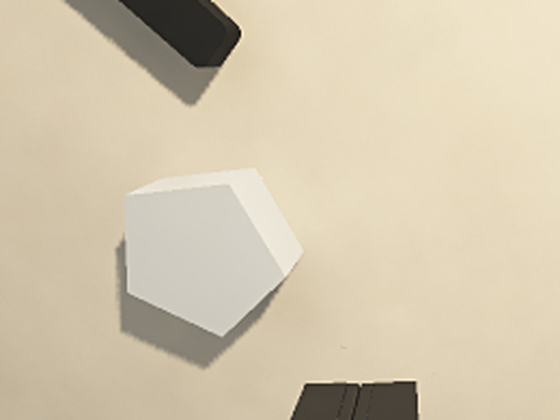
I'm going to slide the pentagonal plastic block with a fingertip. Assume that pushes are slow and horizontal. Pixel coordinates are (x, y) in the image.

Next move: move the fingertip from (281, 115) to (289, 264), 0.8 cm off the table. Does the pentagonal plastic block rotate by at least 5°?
Yes
